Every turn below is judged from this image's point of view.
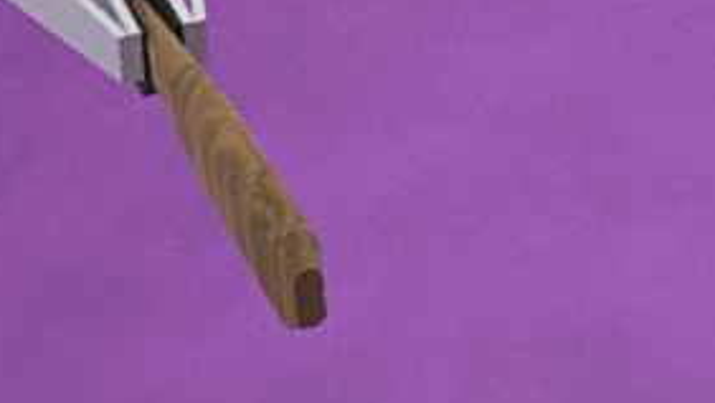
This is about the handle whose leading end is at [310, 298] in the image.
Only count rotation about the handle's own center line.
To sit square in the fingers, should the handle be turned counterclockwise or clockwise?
clockwise

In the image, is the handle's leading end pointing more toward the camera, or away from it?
toward
